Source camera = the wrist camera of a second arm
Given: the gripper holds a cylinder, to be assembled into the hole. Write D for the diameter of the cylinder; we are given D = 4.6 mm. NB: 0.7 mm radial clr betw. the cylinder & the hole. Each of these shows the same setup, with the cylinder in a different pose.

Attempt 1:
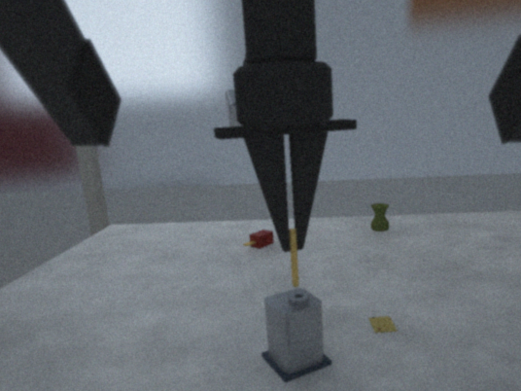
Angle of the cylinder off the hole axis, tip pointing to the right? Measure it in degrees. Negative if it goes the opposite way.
0
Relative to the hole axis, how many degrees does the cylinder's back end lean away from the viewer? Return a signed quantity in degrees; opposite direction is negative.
0
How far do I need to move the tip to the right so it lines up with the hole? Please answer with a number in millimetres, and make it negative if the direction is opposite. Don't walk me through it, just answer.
+1.6
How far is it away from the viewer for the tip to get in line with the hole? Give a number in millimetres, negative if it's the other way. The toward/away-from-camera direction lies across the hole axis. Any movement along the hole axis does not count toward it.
-1.6
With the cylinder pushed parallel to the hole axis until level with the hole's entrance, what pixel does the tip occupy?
(296, 295)

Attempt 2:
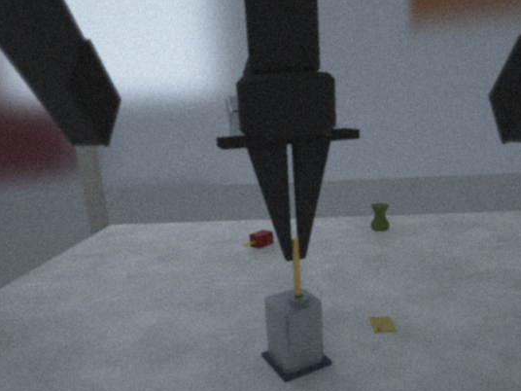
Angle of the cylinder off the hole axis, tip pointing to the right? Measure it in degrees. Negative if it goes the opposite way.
0
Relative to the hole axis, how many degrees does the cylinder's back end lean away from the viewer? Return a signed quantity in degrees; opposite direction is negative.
0
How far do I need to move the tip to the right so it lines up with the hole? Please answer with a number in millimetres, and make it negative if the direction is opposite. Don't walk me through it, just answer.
+0.4
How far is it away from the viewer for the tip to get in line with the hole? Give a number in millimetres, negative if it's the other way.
+0.5
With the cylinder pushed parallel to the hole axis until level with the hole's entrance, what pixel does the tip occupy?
(298, 296)

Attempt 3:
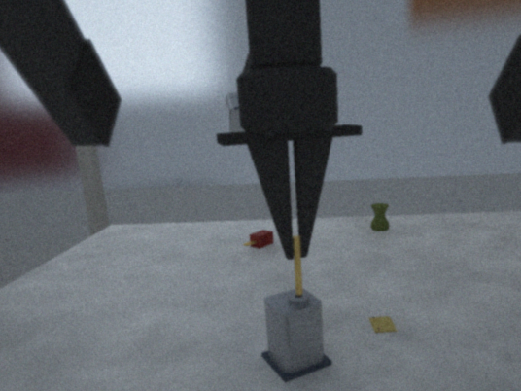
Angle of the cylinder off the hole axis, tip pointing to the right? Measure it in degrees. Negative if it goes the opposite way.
0
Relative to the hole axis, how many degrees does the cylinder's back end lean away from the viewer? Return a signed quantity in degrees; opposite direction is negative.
0
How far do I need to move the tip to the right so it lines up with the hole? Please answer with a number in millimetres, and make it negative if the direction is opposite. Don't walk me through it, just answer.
-0.5
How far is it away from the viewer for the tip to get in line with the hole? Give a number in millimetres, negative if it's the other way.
+4.3
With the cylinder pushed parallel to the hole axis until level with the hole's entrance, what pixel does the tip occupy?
(299, 298)

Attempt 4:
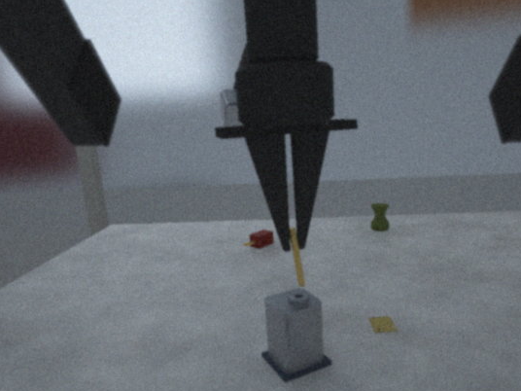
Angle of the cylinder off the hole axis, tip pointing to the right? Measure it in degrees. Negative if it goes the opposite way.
+7
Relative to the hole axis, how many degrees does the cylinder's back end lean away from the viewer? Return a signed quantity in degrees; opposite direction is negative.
+4
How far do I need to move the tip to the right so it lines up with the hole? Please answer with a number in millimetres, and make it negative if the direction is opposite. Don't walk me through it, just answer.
-2.7
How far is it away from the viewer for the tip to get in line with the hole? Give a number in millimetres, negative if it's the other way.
-0.7
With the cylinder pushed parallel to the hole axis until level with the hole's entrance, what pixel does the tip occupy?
(302, 295)

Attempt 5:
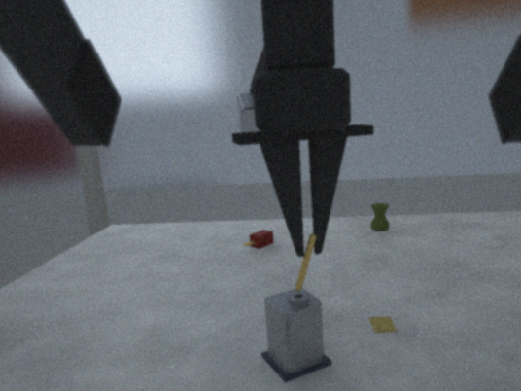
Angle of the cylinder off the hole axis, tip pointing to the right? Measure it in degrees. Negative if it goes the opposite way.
-18
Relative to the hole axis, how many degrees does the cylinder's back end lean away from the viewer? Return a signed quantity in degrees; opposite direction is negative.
+1
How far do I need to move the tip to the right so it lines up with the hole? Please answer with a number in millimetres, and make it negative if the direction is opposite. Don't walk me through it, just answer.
+0.5
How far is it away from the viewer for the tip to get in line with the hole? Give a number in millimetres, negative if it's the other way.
-1.2
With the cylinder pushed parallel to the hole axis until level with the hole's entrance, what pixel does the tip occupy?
(297, 295)

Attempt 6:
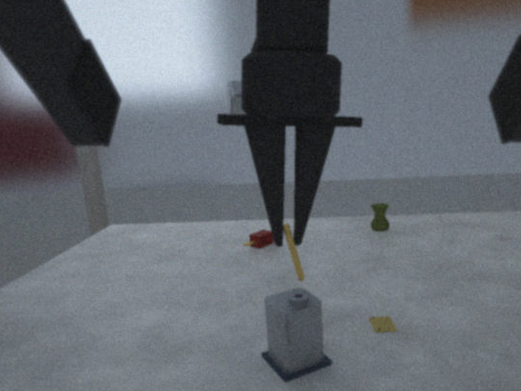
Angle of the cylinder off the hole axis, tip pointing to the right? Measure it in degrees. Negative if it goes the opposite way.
+12
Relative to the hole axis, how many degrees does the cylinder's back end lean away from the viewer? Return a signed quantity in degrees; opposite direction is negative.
-2
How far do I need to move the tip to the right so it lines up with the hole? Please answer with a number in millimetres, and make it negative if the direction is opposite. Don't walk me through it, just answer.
-2.9
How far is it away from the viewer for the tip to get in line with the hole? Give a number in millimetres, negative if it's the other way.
+1.0
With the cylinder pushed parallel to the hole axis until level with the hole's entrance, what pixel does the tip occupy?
(303, 296)

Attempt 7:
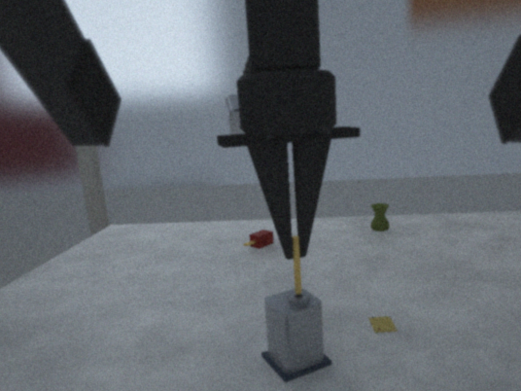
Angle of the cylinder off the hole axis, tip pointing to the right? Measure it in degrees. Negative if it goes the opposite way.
0
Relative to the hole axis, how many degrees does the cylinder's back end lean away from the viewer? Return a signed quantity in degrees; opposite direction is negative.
0
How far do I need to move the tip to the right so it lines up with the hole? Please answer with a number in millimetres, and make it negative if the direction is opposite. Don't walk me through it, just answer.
0.0
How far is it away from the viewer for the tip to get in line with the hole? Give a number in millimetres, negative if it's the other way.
0.0
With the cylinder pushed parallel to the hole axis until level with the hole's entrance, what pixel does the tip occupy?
(298, 295)
